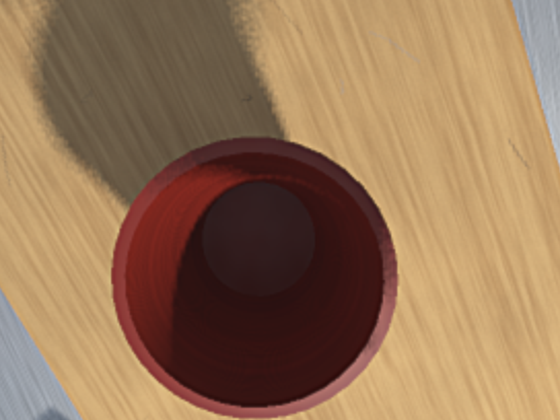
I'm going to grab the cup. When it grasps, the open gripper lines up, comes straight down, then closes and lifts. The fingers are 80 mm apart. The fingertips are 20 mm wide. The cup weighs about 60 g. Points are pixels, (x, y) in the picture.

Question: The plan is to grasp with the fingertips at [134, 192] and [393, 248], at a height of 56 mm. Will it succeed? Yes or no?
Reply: Yes
